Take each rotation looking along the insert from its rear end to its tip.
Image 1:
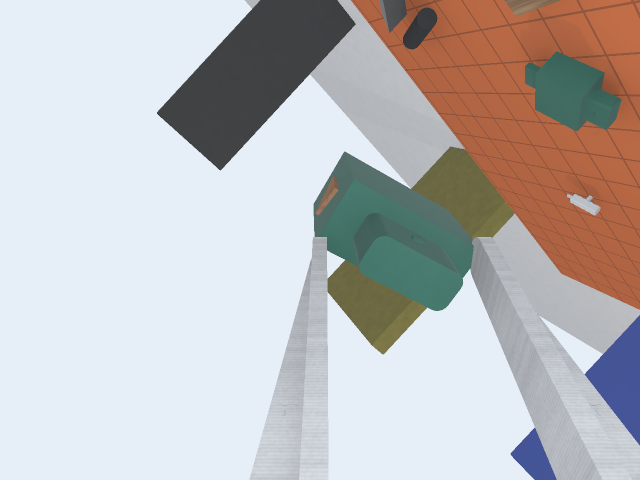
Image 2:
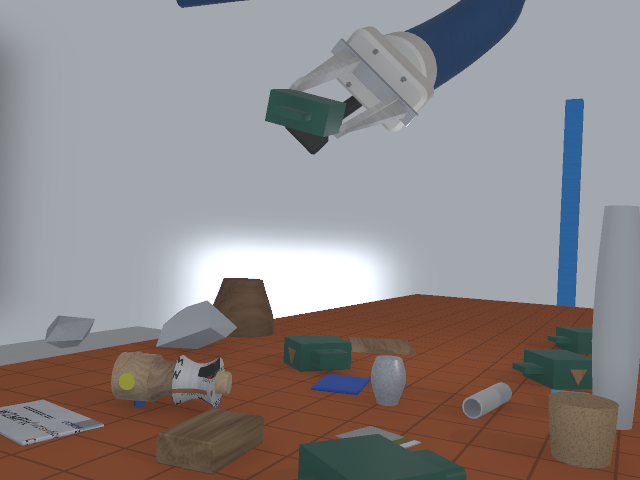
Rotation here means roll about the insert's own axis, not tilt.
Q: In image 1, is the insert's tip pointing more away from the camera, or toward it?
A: away

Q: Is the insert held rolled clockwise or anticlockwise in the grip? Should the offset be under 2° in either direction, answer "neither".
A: clockwise

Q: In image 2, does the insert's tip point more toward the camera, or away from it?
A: toward
